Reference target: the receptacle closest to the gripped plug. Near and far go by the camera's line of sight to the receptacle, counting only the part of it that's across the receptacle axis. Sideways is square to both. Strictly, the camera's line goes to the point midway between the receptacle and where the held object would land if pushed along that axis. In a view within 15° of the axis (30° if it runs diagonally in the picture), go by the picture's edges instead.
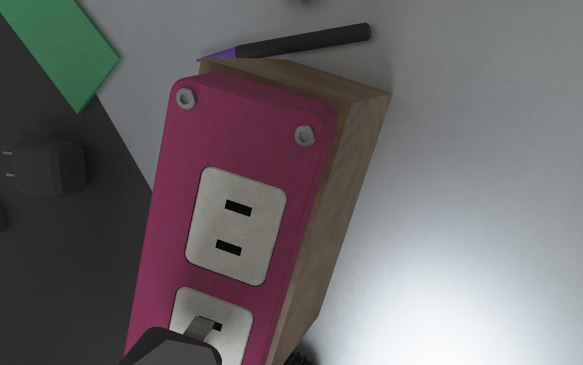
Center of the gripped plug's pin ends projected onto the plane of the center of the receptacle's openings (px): (201, 336)
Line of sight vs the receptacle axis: 41°
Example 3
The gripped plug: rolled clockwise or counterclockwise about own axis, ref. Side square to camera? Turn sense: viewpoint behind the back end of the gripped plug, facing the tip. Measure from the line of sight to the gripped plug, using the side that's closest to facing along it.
Counterclockwise
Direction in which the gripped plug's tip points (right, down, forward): [0.19, -0.29, 0.94]
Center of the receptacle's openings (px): (205, 340)
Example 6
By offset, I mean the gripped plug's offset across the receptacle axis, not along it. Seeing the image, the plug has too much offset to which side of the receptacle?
The left
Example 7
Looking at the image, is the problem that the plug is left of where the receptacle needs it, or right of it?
It's left of it.
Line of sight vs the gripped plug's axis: 41°
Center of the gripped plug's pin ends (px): (201, 337)
